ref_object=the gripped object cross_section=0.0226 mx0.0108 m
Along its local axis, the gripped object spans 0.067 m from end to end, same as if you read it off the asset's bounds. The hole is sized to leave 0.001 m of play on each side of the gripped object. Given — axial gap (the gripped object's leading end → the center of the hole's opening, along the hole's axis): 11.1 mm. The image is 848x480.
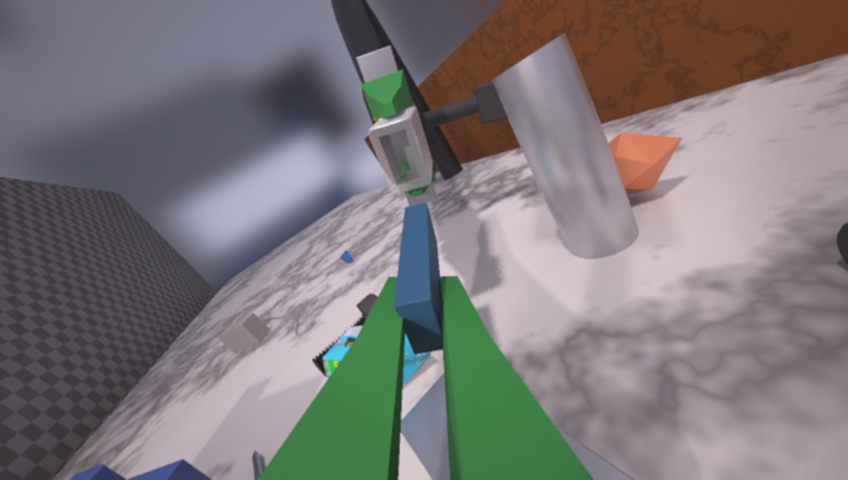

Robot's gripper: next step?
Swing the gripped object's rear end 3° to the left, pivoting on its tip. Twist it 3° anticlockwise, as seen from its rear end. Move the gripped object 16.9 mm to the left and 26.2 mm toward the viewer. Then guide it straight in.

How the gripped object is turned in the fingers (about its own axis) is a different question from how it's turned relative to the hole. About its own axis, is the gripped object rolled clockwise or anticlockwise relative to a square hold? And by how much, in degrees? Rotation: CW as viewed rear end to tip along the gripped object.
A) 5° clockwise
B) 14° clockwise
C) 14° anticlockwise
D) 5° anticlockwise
C

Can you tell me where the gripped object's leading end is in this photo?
[421, 224]

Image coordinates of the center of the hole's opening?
[400, 158]

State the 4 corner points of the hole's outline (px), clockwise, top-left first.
[378, 137], [404, 129], [420, 179], [396, 185]

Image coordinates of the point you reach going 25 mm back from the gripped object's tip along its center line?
[421, 252]

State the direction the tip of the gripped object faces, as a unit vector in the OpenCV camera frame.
[-0.02, -0.52, 0.85]

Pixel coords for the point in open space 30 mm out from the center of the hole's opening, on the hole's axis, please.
[391, 182]

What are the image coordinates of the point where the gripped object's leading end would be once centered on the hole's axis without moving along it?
[397, 166]

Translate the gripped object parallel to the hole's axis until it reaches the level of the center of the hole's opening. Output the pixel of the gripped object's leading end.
[422, 214]
